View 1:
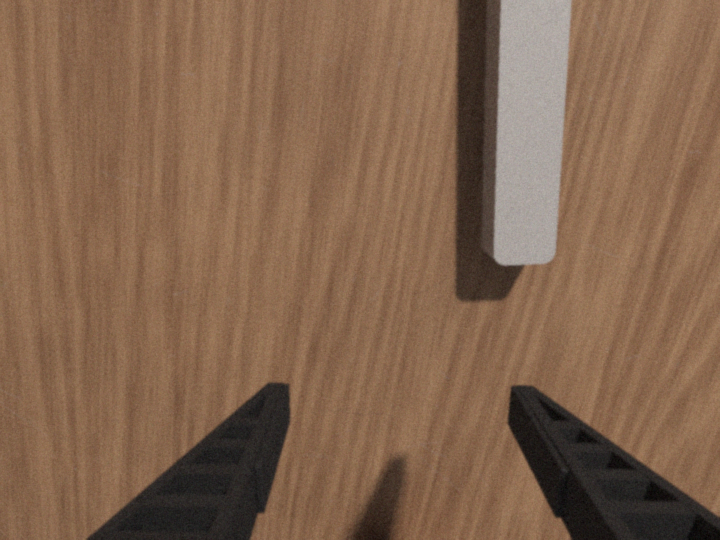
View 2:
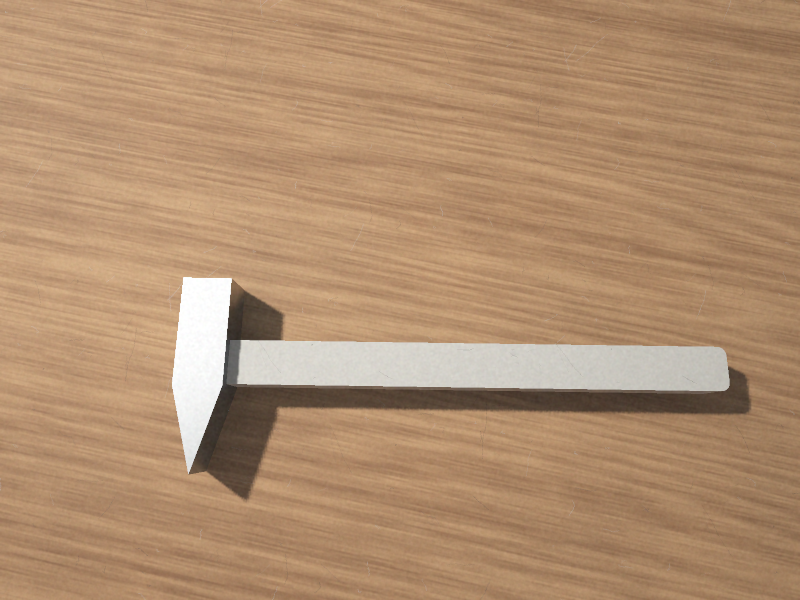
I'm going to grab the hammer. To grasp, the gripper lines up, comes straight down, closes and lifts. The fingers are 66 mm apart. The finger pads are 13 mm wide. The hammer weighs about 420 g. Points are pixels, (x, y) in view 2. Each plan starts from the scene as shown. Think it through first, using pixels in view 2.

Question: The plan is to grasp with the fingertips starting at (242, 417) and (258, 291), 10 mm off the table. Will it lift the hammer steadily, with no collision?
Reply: Way in: clear.
The fingers overlap it by 8 mm from their tips.
Width at the pads: 22 mm
Once gripped, the pads press on it head-on.
Weight: about 420 g
Center of mass: (247, 358), 2 mm horizontally from the middle of where it's gripped
The pads can hold that.
Answer: Yes.

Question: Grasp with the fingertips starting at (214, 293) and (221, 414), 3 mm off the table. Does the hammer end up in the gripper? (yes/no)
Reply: Way in: a finger hits the hammer at (189, 283).
Answer: no

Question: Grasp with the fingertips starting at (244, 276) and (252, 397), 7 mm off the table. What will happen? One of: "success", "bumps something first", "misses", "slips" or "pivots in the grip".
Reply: Way in: clear.
The fingers overlap it by 18 mm from their tips.
Width at the pads: 54 mm
Once gripped, the pads press on it about 10° from head-on.
Weight: about 420 g
Center of mass: (247, 358), 13 mm horizontally from the middle of where it's gripped
The pads can hold that.
Answer: success

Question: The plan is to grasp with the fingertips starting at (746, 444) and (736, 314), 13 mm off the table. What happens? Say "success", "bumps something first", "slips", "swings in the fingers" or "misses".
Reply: Way in: clear.
Between the pads: nothing. They close 3 mm to the side of it.
Answer: misses

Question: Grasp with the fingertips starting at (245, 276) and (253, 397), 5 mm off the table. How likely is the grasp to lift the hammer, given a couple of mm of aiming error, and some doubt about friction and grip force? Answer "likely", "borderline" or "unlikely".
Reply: Way in: clear.
The fingers overlap it by 19 mm from their tips.
Width at the pads: 54 mm
Once gripped, the pads press on it about 10° from head-on.
Weight: about 420 g
Center of mass: (247, 358), 13 mm horizontally from the middle of where it's gripped
The pads can hold that.
Answer: likely
